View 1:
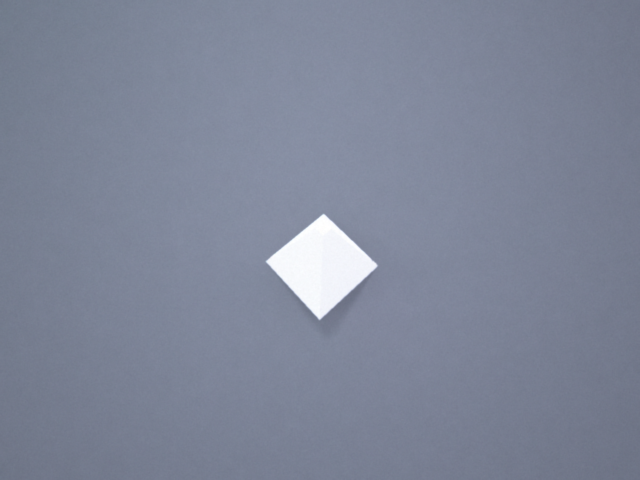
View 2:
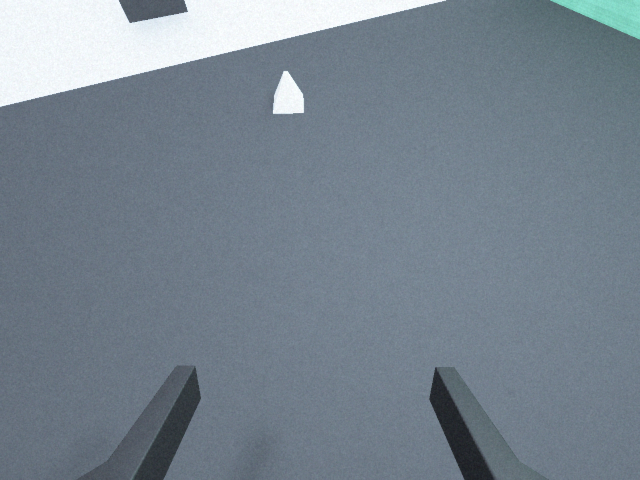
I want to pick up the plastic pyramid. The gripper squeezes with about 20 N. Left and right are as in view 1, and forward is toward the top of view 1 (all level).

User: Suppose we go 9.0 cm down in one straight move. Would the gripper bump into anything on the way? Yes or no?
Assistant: No
